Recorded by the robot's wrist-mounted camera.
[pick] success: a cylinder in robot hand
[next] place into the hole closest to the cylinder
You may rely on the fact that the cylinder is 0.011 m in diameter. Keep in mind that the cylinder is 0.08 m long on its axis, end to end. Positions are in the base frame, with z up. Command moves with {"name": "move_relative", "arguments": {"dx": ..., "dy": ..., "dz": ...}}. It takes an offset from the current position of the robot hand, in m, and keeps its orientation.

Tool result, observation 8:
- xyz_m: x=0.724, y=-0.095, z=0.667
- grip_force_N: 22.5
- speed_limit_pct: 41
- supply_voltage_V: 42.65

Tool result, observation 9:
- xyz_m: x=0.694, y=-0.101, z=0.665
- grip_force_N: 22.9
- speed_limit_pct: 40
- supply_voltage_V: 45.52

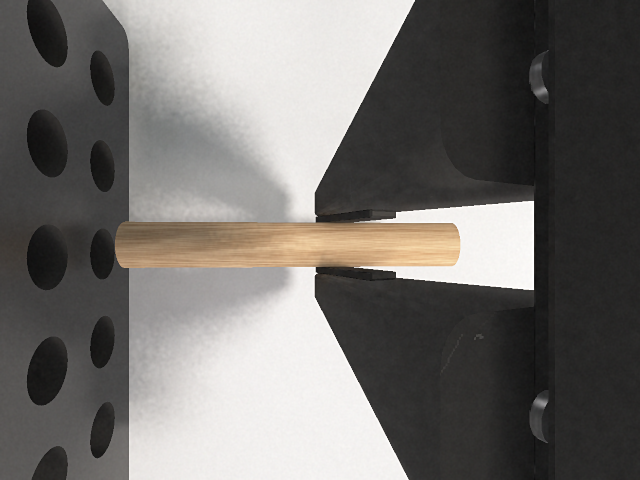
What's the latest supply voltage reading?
45.52 V
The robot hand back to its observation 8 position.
{"name": "move_relative", "arguments": {"dx": 0.030, "dy": 0.006, "dz": 0.002}}
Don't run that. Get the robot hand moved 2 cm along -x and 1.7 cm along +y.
{"name": "move_relative", "arguments": {"dx": -0.020, "dy": 0.017, "dz": 0.000}}
